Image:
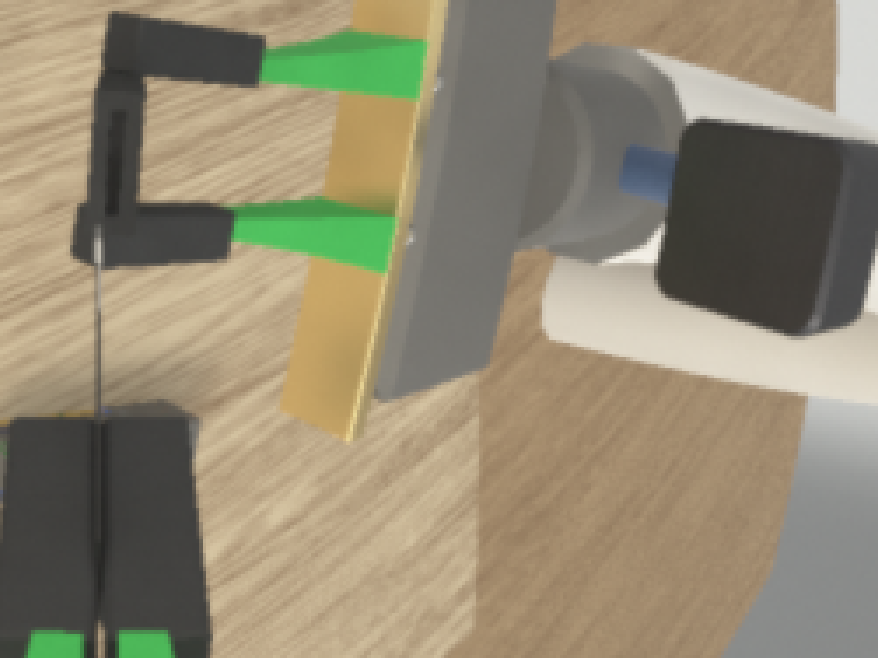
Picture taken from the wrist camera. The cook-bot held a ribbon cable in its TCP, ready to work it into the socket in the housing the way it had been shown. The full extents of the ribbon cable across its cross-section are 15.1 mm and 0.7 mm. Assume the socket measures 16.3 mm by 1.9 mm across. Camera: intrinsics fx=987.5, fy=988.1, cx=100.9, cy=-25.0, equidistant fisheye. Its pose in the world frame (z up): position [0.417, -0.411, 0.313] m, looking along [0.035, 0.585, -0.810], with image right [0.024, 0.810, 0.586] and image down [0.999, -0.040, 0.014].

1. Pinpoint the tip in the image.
(98, 268)
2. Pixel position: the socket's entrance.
(115, 164)
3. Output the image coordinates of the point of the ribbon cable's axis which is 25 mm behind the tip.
(99, 375)
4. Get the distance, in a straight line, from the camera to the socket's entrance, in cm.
14.8 cm
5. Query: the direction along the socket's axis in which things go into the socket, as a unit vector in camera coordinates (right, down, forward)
[0.04, -0.04, 1.00]
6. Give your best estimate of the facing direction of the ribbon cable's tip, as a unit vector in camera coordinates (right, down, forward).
[0.00, -0.29, 0.96]
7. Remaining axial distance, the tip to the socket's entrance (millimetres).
Can't tell exactly from nearly end-on: roughly 0 to 12 mm. A look from the side would settle it.
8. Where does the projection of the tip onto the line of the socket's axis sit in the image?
(114, 170)
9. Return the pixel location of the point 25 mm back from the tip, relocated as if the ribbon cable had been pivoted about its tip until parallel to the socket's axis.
(90, 332)
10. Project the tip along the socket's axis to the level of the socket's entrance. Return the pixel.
(99, 259)
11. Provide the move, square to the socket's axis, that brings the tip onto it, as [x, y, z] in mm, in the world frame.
[-15.1, 2.1, 1.6]
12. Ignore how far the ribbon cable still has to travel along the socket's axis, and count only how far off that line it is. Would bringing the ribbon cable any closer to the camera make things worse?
No
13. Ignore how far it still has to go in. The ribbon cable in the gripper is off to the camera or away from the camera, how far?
Away from the camera, 15.3 mm.
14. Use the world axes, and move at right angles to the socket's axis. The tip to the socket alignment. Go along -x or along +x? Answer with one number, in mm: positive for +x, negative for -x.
-15.1
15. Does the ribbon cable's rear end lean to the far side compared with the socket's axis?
yes
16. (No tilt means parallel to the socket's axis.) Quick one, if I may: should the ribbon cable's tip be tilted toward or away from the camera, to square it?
Away
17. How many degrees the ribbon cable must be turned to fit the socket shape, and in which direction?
4° clockwise
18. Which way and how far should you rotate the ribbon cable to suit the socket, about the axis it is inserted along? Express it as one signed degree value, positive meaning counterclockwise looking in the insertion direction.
-4°
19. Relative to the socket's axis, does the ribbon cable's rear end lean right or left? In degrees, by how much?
4° right
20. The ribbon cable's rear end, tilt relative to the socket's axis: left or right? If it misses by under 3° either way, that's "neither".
right
